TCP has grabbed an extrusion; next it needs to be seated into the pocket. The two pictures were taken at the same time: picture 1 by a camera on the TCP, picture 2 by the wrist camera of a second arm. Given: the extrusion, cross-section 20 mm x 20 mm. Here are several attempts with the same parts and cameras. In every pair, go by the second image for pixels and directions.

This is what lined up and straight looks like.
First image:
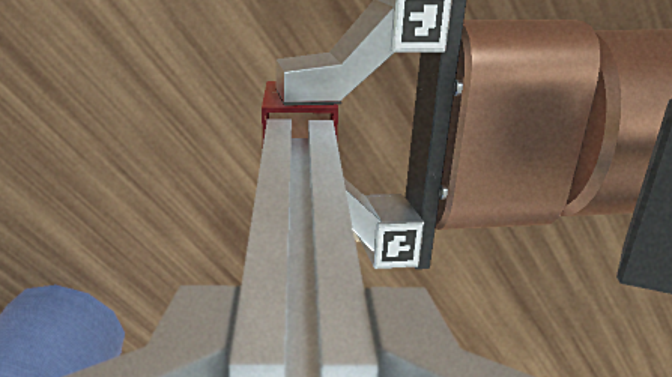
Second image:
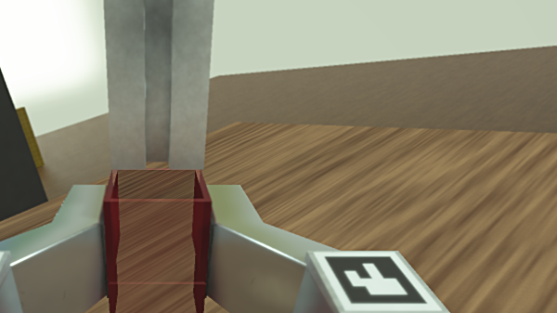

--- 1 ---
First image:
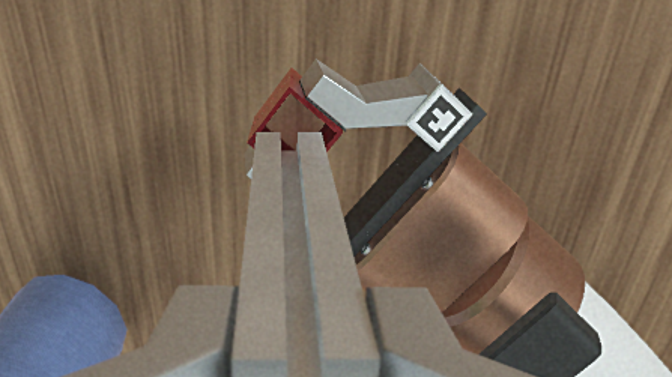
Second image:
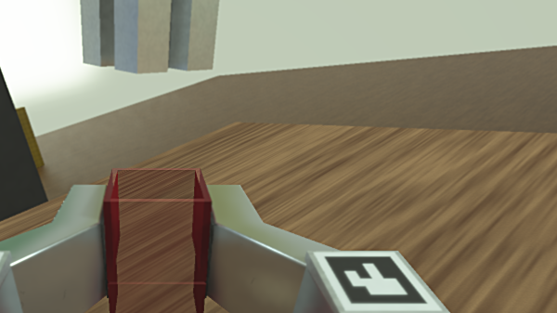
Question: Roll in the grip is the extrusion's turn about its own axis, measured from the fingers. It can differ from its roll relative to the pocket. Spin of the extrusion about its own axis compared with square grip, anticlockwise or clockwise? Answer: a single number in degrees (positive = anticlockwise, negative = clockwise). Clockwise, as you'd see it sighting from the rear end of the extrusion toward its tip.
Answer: 0
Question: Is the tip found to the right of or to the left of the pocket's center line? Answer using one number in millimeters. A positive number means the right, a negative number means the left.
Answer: -2
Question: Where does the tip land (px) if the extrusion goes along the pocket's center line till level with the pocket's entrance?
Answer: (147,182)

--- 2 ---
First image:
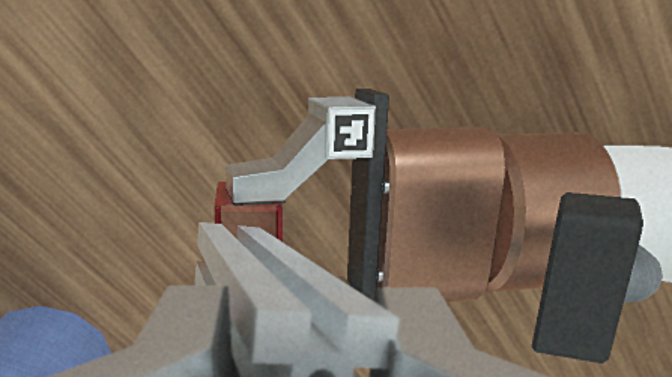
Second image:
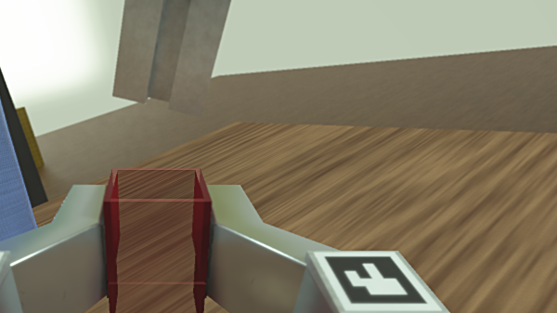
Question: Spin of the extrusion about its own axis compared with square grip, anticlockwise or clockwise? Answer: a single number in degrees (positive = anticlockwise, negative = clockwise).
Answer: -6
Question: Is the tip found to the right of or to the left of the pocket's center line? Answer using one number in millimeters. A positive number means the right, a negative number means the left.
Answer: +1
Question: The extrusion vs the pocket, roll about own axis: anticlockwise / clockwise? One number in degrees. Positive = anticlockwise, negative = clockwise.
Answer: -8
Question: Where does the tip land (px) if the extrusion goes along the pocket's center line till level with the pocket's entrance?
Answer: (160,173)

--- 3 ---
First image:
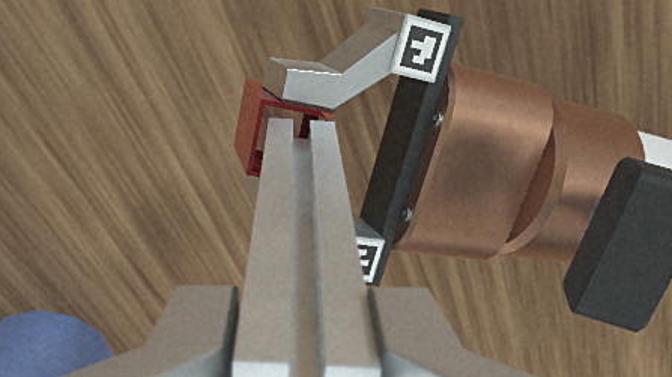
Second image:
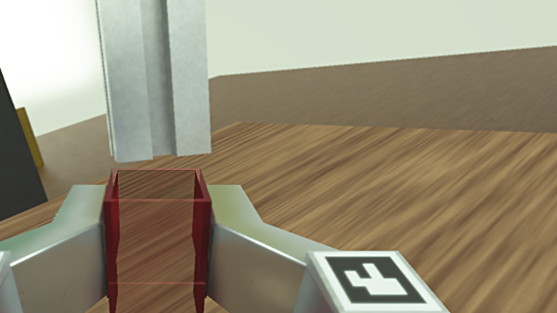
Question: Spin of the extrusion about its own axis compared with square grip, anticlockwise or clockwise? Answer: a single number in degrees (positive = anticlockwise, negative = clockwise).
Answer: -3
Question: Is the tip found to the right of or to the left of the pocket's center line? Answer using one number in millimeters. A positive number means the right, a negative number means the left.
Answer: 0
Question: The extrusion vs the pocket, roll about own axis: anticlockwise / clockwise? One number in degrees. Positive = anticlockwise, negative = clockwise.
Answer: +10
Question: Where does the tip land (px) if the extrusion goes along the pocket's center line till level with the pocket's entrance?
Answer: (156,185)

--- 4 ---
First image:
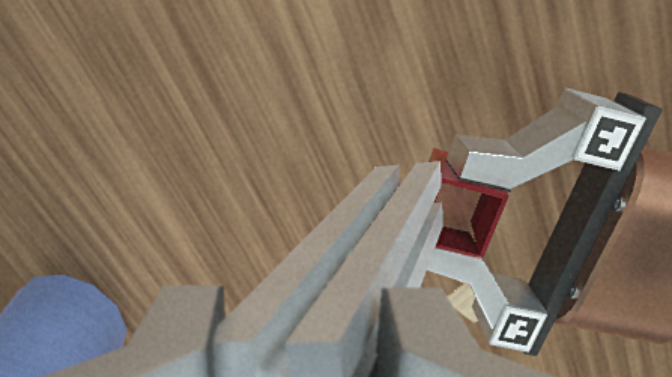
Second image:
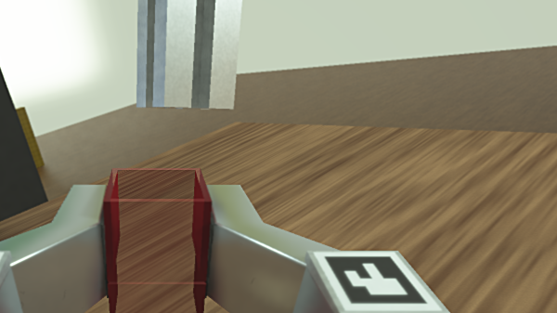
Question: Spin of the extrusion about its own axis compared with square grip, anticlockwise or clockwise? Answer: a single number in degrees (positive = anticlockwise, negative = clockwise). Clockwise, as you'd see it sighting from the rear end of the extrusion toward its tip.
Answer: +9
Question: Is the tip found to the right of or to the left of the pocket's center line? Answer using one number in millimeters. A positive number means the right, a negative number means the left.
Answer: +6
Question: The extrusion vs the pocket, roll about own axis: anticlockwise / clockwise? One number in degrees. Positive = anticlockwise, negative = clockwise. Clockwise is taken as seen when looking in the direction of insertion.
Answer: +22
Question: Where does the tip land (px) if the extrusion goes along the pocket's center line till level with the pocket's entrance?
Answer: (180,158)

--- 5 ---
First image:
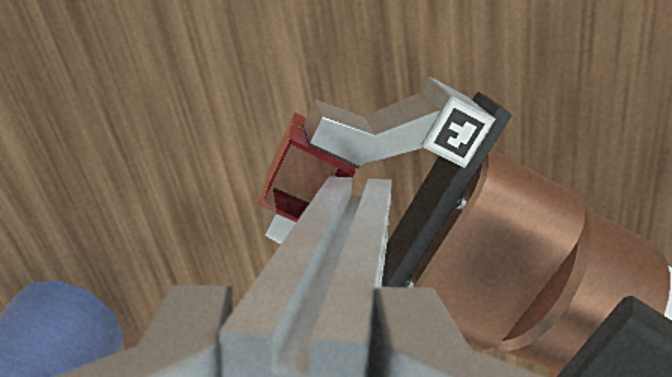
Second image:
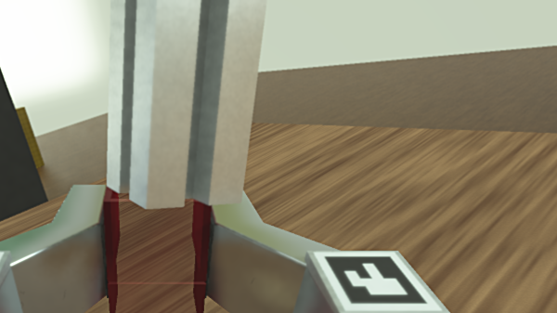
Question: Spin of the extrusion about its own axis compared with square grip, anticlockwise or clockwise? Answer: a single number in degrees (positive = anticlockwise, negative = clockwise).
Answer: -1
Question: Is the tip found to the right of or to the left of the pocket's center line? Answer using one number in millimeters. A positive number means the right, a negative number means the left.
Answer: +3
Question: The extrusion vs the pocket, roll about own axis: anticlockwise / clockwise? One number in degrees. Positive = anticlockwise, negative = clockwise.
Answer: +25
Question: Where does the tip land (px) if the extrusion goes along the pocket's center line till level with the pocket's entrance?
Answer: (170,212)
